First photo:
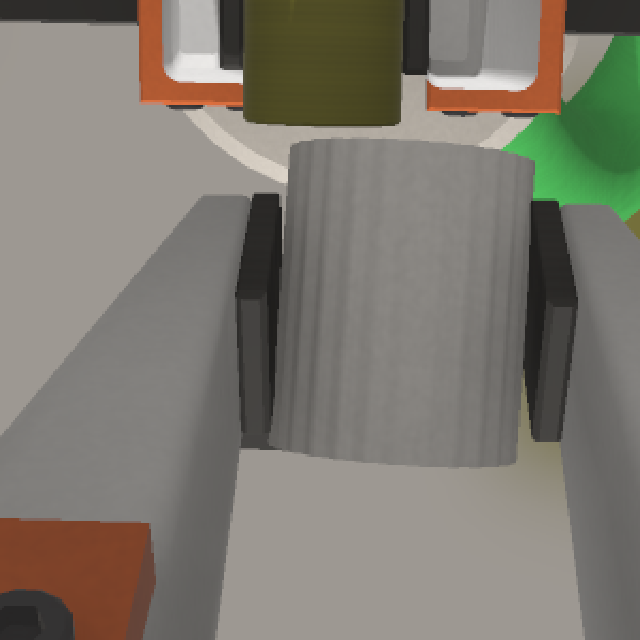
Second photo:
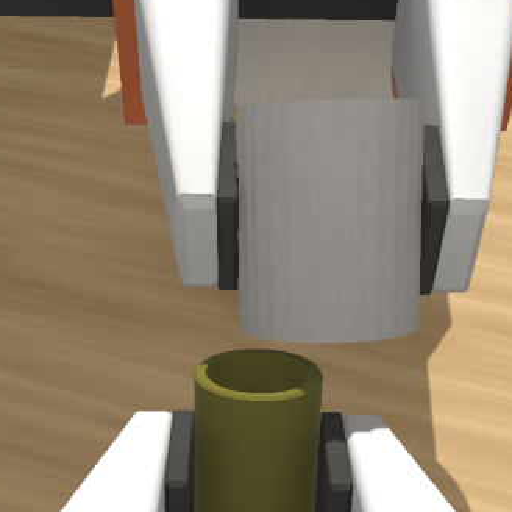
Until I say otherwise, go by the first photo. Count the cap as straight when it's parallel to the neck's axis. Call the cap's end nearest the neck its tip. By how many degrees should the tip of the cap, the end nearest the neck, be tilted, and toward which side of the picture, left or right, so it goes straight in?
3° to the left

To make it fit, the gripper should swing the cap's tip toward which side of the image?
Left

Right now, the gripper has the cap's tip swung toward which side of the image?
Right

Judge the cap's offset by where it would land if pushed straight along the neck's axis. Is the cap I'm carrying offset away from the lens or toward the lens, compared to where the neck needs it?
It's offset toward the lens.

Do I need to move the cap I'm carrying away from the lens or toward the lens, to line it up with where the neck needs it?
I need to move it away from the lens.

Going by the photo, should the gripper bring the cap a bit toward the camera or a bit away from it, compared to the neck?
A bit away from the camera, 8.8 mm.

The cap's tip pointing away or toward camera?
away

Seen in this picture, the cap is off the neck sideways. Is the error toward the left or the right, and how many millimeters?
Toward the right, 8.0 mm

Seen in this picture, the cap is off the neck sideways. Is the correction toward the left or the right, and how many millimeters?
Toward the left, 8.0 mm

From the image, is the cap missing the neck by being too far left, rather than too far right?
No
